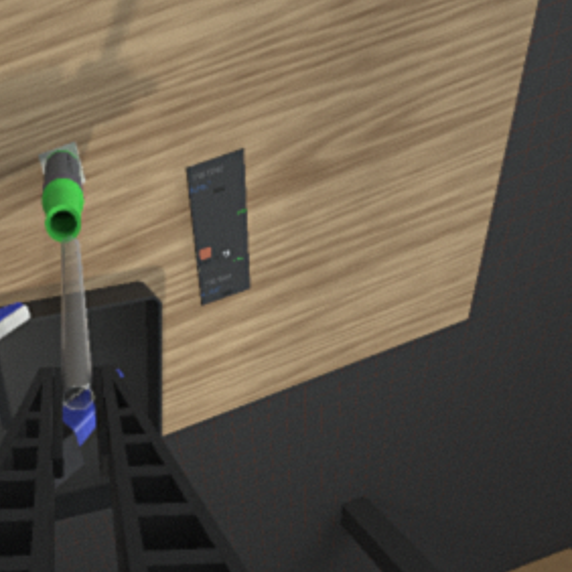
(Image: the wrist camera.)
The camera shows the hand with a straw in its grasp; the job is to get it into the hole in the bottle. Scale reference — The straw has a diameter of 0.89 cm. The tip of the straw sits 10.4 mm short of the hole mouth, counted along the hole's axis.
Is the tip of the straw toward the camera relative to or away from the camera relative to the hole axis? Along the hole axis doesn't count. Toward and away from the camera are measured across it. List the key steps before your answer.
Leading end at (70, 245), hole at (63, 224)
Gap along the axis ≈ 10.4 mm
Pushed straight in, it lands at (69, 238)
Its miss has a component of 14.5 px away from the camera
Scale that way ≈ 2.11 px/mm
Offset = 14.5 / 2.11 = 6.9 mm
=> Away
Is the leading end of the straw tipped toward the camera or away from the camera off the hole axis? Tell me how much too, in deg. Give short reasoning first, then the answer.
Leading end at (70, 245)
50 mm back along its center line: (72, 292)
If it were straight, that would be at (72, 291)
The difference has a component of 1.6 px away from the camera
At about 2.41 px/mm, that's 1.6 / 2.41 = 0.7 mm
Its back end leans asin(0.7 / 50) = 1° that way, so its leading end points toward the camera
=> Toward, 1 degree
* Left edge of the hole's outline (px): (49, 224)
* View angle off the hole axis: 17 degrees
